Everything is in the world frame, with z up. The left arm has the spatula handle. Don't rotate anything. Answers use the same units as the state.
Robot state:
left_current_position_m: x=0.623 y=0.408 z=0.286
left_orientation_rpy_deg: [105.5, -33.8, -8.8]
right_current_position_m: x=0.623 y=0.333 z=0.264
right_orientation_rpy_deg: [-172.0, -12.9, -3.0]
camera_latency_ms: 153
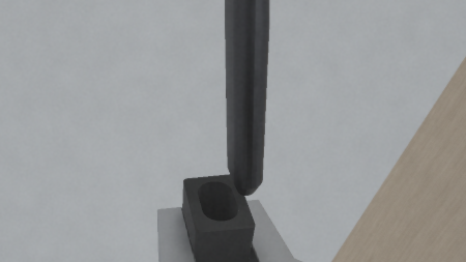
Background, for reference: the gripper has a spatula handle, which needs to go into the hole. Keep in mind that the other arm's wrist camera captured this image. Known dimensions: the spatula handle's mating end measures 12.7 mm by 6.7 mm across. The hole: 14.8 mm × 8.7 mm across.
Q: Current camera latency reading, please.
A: 153 ms

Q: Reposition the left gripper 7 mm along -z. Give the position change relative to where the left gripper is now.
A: x=0.000 y=0.000 z=-0.007
